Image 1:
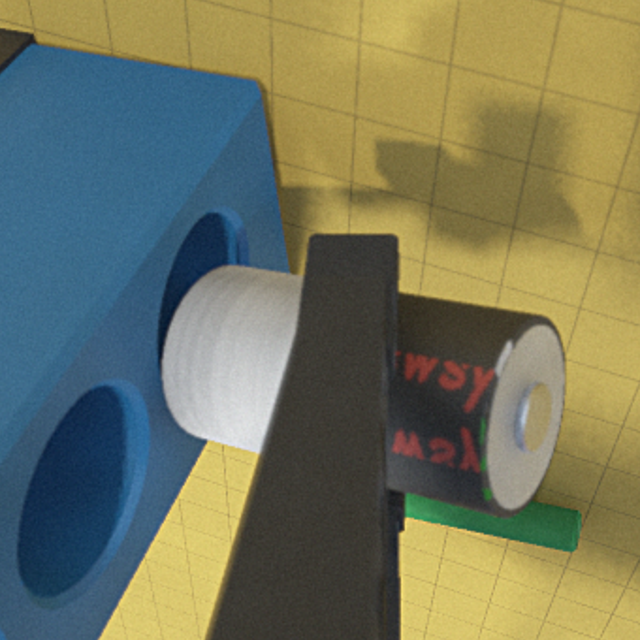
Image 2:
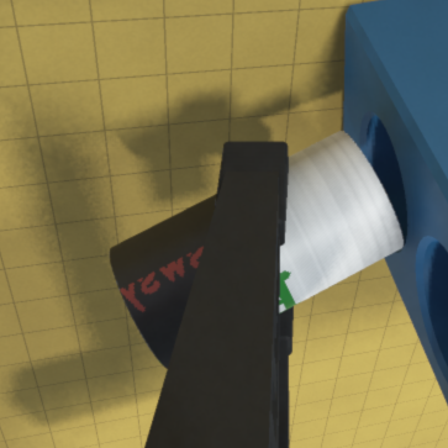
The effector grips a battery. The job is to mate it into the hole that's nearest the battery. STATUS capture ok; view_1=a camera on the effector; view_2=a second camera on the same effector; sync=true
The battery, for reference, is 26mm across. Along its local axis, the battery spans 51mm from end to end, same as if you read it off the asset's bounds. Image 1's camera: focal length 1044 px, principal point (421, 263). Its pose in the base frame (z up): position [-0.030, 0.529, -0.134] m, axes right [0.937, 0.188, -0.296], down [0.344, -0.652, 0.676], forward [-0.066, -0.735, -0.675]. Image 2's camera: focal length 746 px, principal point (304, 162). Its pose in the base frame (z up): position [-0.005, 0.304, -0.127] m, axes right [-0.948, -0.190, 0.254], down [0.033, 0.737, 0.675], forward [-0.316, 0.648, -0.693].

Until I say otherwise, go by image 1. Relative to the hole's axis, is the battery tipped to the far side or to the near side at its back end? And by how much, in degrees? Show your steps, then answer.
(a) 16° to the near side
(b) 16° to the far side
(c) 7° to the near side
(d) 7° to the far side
If it were straight, the battery would be seen about 67° from end-on
It's seen about 51° from end-on
Its back end leans 67 - 51 = 16° to the near side, so its leading end points to the far side
So: a
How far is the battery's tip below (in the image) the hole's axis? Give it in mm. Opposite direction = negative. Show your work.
Leading end at (222, 351), hole at (207, 303)
Gap along the axis ≈ 4.1 mm
Pushed straight in, it lands at (197, 345)
Its miss has a component of 43.4 px toward the bottom of the picture
Scale that way ≈ 6.68 px/mm
Offset = 43.4 / 6.68 = 6.5 mm
So: 6.5
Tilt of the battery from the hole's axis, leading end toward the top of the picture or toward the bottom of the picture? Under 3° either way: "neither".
neither
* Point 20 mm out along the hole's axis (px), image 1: (331, 330)
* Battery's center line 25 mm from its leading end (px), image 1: (362, 381)
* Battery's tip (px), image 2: (371, 188)
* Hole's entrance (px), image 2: (381, 182)
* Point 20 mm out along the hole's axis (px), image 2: (287, 201)
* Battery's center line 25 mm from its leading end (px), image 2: (258, 247)
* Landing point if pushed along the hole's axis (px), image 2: (391, 184)
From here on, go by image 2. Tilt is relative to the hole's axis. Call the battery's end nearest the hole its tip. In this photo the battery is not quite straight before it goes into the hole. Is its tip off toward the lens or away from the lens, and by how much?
Toward the lens, 4°
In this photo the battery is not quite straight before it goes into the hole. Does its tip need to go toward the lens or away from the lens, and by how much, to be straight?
Away from the lens, 4°
